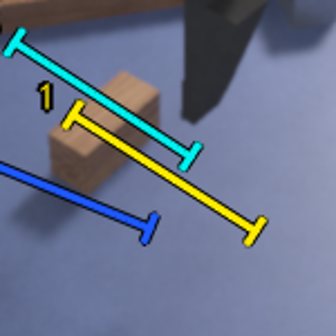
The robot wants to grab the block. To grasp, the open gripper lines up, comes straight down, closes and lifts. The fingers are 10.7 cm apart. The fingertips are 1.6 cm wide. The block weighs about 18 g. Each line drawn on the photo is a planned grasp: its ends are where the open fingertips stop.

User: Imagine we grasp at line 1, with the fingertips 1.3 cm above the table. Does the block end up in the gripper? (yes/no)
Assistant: yes
